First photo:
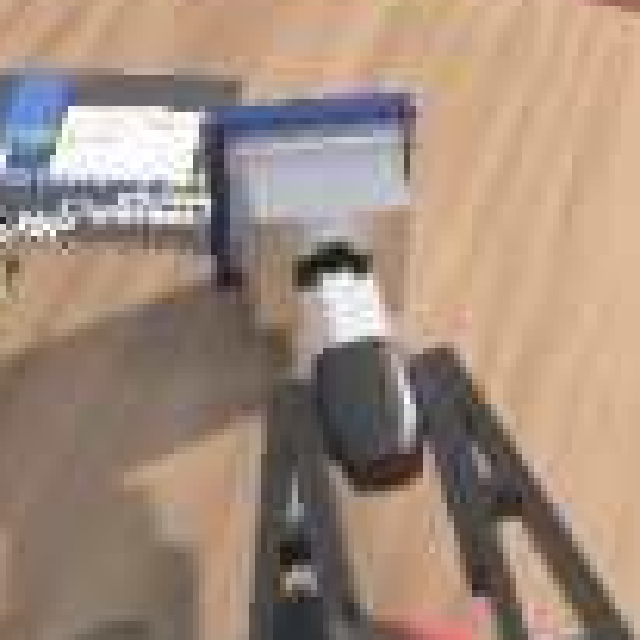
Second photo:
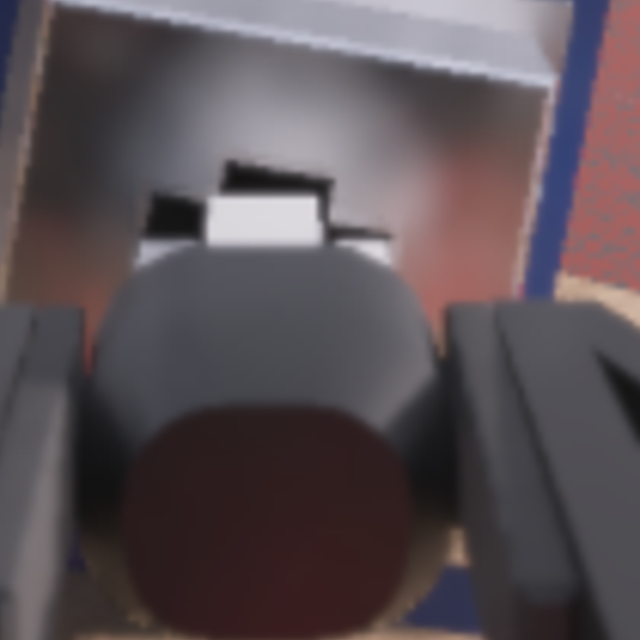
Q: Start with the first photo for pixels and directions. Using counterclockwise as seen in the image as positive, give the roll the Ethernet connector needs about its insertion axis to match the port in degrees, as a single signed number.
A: -10
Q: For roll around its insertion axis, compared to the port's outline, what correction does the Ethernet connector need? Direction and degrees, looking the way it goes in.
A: Clockwise 10°
